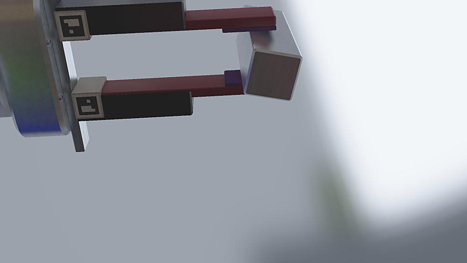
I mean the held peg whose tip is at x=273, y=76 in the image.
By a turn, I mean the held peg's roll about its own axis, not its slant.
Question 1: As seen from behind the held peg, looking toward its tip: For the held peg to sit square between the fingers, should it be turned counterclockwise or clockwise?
Clockwise

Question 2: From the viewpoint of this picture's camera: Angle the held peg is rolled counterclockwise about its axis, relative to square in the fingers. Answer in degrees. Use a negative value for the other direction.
-13

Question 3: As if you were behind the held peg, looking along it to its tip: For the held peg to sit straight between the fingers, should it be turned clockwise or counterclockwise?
Clockwise
